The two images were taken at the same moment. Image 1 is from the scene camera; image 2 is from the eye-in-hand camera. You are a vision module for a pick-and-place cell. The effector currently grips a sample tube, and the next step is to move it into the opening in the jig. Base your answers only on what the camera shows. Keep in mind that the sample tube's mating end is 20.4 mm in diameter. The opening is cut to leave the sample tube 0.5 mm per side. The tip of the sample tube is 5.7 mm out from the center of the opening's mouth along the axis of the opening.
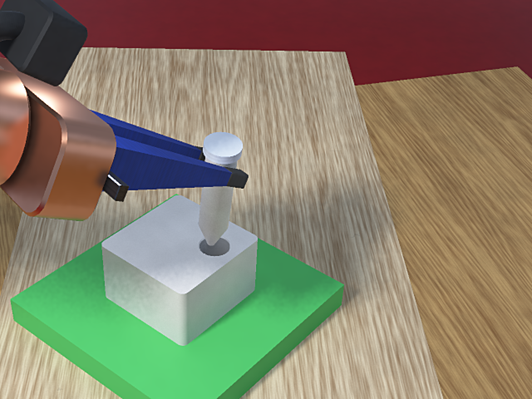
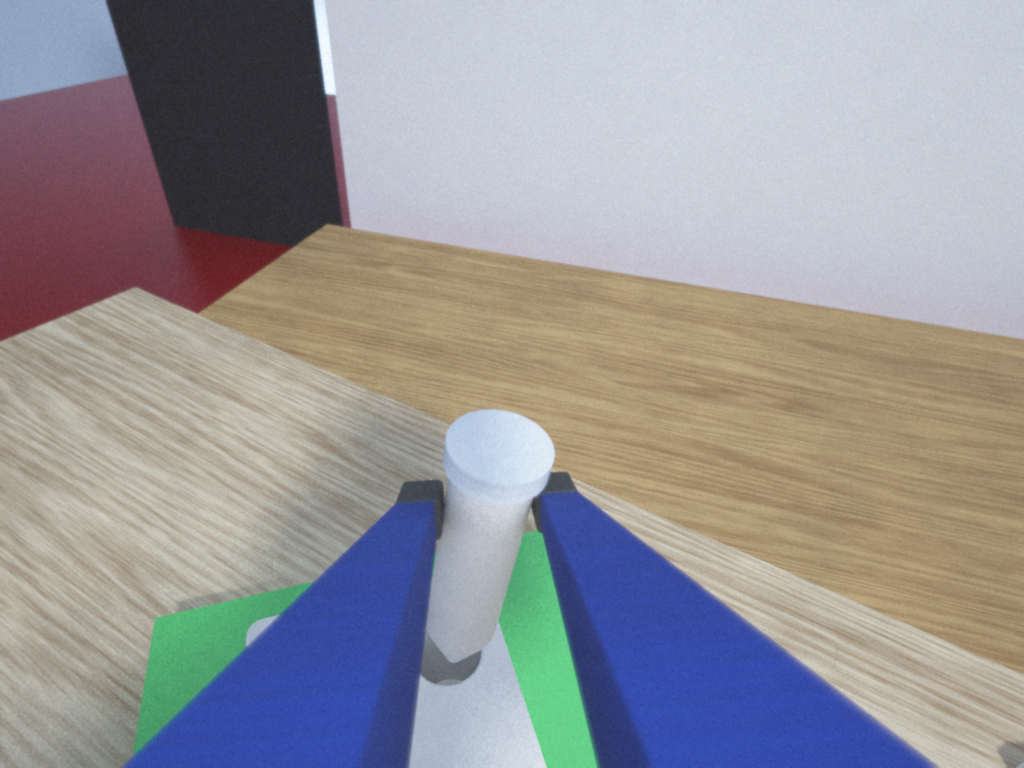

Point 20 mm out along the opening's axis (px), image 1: (215, 222)
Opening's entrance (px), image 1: (214, 245)
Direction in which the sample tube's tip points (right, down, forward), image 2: [-0.18, 0.79, 0.58]

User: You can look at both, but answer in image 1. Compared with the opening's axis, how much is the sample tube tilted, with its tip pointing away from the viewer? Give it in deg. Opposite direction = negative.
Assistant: 6
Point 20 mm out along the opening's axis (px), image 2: (446, 615)
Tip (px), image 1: (211, 243)
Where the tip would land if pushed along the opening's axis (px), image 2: (454, 664)
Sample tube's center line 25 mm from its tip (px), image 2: (464, 607)
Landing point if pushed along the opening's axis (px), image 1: (211, 249)

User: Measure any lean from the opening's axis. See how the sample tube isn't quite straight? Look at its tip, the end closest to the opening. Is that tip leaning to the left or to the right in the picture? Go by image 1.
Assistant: Left

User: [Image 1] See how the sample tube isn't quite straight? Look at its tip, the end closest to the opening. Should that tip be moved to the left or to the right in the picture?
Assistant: Right
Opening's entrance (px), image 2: (447, 650)
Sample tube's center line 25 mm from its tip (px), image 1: (214, 216)
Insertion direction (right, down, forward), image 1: [-0.05, 0.80, 0.59]

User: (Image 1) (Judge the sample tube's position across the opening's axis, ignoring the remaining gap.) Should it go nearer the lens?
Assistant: No
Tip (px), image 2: (453, 654)
